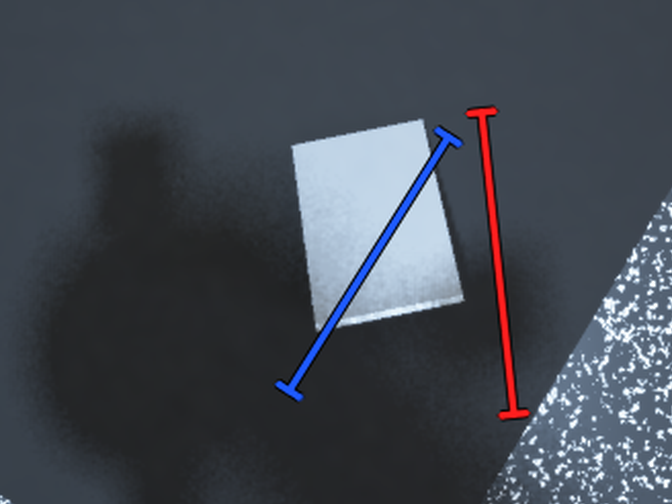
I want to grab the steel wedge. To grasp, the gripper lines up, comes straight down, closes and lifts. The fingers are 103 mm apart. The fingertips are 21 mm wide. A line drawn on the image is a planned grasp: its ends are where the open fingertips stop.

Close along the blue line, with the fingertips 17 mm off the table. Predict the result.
It slips out of the fingers as they lift.
